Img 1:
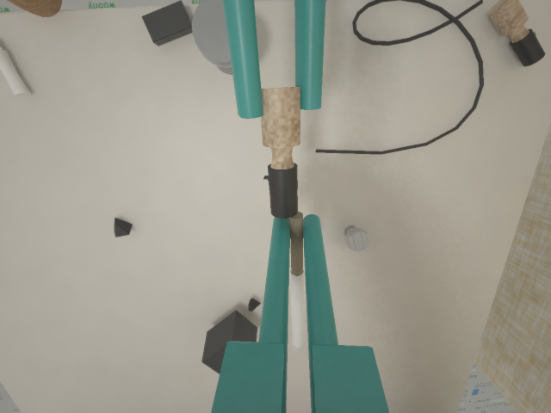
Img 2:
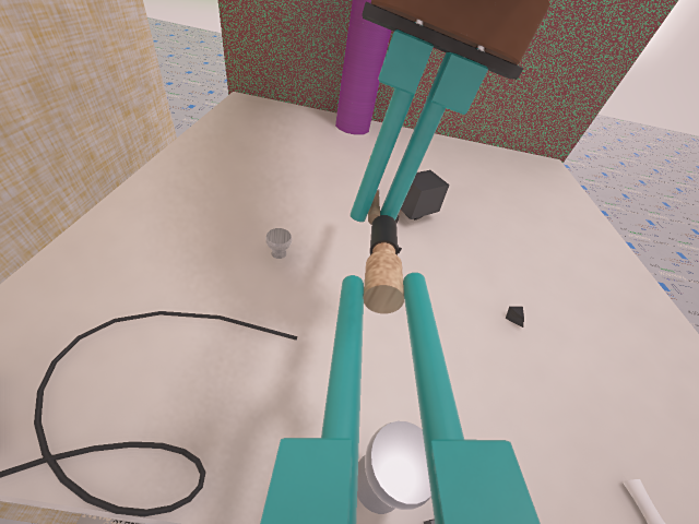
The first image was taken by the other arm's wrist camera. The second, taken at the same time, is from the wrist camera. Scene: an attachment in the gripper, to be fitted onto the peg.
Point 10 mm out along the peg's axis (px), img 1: (296, 201)
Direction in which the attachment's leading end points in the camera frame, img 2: [0.09, -0.63, 0.77]
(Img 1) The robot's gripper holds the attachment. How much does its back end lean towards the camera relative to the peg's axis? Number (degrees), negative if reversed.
-6
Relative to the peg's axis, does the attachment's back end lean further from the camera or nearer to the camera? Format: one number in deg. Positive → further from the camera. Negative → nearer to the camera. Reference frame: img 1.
6
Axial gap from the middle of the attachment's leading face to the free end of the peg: 2 mm
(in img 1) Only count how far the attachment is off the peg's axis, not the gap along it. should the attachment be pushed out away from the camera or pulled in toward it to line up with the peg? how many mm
pulled in toward the camera, 1 mm
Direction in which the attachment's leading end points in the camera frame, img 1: [0.05, 0.89, 0.45]
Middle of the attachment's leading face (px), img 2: (384, 225)
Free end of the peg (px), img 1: (296, 215)
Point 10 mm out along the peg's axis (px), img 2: (374, 226)
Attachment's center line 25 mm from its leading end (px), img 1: (282, 175)
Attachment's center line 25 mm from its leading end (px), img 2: (383, 246)
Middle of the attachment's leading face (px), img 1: (284, 212)
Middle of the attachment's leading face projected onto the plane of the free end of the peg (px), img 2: (384, 224)
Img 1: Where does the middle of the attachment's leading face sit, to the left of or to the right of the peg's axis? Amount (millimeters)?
8 mm left
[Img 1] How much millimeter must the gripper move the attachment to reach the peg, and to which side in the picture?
8 mm to the right
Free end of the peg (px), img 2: (374, 219)
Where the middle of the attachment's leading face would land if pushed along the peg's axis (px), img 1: (284, 214)
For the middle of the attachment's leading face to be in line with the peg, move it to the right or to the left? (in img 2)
Left
